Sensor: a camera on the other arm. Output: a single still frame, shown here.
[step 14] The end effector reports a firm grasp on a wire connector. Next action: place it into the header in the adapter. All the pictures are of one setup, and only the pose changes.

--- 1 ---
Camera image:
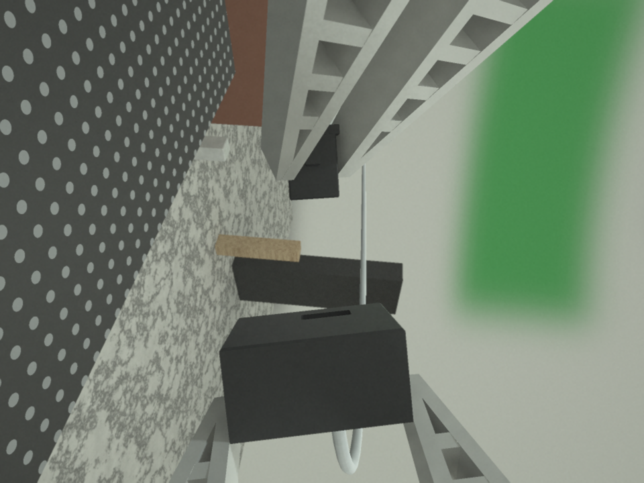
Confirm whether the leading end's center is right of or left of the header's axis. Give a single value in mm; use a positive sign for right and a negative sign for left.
0.0

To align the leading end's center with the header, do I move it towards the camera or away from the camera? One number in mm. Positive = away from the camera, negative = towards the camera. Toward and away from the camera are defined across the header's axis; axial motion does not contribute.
0.1

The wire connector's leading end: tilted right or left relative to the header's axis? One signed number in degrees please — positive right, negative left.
-2

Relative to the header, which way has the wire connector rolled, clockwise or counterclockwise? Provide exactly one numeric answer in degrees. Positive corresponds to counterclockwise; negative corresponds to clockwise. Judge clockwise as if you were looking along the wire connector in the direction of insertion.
2

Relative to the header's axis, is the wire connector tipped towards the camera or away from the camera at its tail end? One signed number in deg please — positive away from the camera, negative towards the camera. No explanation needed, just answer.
-2

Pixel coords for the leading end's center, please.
(314, 198)

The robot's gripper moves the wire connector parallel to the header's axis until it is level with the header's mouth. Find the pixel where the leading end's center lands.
(325, 314)

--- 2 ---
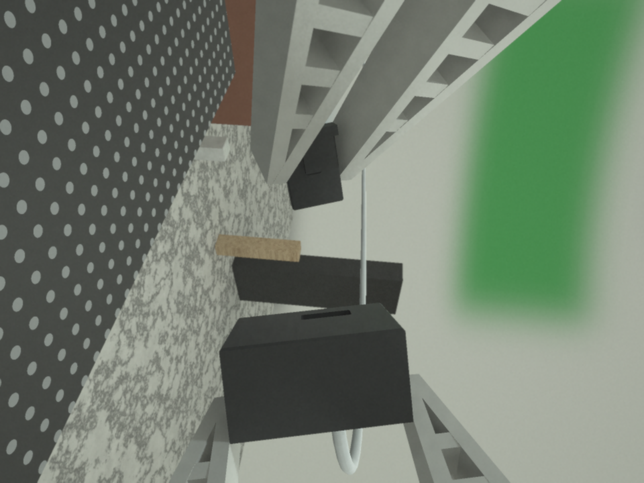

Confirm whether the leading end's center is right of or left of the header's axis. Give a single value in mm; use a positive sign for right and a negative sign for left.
0.5

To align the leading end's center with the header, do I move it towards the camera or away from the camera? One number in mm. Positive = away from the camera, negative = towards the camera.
4.4

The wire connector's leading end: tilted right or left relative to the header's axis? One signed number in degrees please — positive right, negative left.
4

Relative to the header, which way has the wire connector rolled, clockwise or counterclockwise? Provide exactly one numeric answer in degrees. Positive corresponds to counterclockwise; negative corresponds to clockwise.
5

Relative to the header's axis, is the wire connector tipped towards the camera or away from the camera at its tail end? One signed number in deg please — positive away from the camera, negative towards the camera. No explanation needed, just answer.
-19

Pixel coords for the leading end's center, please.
(317, 202)

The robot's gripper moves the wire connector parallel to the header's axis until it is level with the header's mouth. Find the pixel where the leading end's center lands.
(328, 319)

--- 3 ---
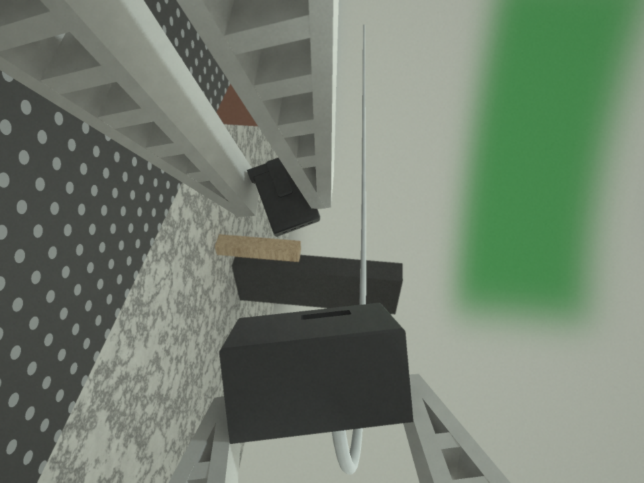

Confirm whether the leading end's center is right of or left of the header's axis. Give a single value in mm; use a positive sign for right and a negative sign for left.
-4.3

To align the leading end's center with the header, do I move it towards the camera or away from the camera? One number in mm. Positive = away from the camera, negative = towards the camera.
0.3

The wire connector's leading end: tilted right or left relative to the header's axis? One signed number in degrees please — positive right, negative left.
14

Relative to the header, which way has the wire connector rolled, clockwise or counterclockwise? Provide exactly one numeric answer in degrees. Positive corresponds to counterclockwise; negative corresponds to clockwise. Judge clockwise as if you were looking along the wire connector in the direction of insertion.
1

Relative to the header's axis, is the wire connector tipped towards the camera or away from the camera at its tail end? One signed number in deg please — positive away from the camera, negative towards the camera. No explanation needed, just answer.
13

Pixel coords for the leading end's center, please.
(297, 227)

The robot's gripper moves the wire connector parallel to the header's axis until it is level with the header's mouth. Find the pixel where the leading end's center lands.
(307, 317)

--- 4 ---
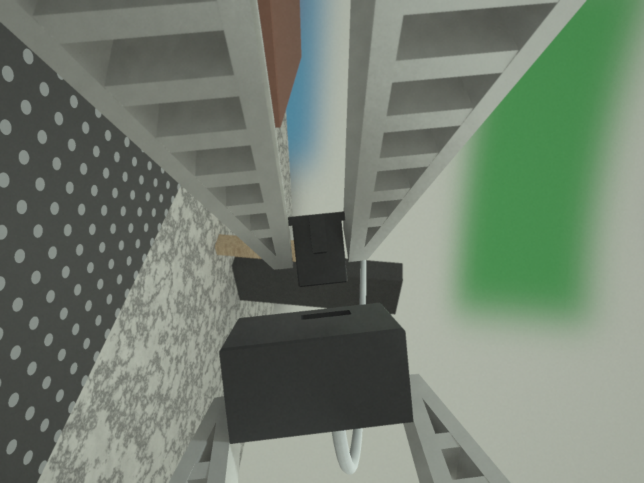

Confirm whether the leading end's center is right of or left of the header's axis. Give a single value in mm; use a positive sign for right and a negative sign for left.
0.0

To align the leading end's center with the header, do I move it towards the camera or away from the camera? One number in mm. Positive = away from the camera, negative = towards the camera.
0.0

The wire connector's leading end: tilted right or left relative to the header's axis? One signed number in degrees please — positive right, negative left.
0

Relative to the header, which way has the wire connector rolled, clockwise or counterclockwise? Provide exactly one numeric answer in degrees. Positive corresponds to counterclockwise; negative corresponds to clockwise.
0

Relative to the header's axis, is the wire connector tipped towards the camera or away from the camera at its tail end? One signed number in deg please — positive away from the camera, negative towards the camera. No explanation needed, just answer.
0

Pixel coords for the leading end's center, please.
(322, 283)

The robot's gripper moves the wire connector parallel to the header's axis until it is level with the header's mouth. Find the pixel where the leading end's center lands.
(325, 314)

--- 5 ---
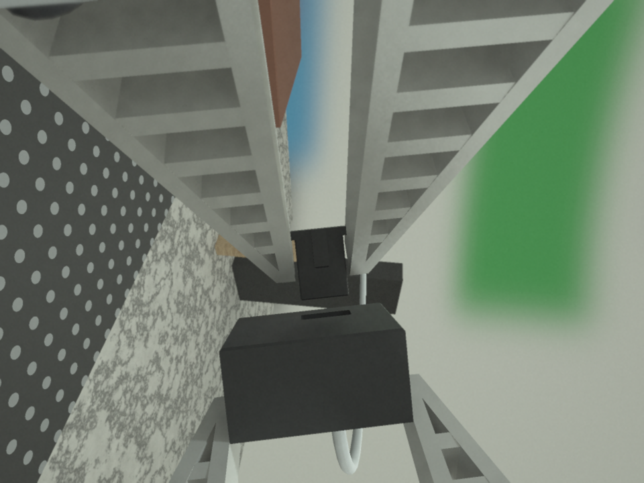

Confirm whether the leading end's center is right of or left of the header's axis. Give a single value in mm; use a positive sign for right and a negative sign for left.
0.1

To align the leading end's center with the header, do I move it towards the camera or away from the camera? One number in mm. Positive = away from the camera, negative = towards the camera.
-1.6

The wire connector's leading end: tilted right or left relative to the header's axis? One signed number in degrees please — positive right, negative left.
0

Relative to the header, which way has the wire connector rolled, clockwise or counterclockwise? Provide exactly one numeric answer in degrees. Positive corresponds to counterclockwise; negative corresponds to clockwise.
0

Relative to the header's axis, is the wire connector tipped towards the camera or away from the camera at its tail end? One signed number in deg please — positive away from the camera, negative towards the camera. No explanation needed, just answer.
0

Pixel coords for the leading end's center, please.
(324, 296)

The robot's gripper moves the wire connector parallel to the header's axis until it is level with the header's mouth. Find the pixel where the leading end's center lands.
(326, 313)

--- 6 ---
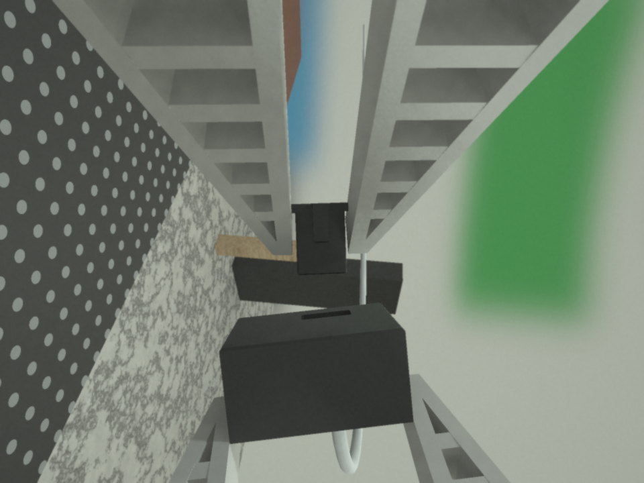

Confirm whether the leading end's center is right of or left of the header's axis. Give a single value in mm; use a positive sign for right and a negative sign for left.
0.0

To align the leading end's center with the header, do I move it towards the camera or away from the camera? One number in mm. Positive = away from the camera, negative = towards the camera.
0.1

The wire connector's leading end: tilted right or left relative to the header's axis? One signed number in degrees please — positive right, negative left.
-4

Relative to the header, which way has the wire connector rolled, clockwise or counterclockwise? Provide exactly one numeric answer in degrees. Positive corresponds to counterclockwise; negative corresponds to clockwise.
0

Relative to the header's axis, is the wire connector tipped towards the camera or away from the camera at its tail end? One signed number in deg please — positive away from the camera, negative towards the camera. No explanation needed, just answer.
0

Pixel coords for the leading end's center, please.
(321, 273)

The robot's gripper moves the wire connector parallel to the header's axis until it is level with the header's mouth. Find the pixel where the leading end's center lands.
(325, 314)

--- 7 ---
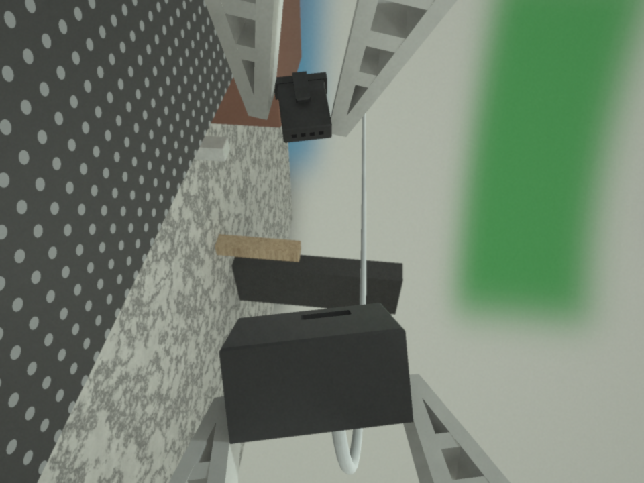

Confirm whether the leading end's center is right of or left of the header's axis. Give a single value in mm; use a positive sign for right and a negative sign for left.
0.0

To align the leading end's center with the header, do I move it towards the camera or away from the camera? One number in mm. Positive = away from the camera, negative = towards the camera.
0.0

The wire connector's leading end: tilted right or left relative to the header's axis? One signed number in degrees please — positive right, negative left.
2

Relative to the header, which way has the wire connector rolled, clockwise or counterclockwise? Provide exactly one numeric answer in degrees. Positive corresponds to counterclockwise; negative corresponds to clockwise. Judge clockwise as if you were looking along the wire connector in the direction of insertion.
0

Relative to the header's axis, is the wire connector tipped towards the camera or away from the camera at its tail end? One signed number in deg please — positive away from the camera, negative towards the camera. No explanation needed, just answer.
31

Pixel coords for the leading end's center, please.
(307, 134)

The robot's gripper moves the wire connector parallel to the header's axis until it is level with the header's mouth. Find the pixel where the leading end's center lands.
(325, 314)

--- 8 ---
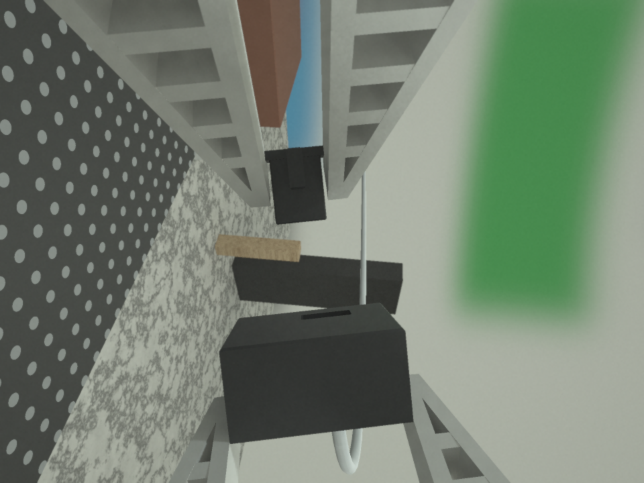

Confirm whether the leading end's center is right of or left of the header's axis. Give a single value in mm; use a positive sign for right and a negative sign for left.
-3.3

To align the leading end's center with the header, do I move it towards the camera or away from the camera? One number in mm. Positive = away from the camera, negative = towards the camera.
2.5

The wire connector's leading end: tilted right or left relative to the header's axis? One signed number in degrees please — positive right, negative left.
0

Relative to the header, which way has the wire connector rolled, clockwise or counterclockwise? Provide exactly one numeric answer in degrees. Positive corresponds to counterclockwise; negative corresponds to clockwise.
0

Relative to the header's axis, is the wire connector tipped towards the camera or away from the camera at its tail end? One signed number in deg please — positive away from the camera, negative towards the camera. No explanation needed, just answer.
0

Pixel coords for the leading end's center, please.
(301, 222)

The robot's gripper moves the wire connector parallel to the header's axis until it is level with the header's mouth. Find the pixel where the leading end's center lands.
(311, 318)
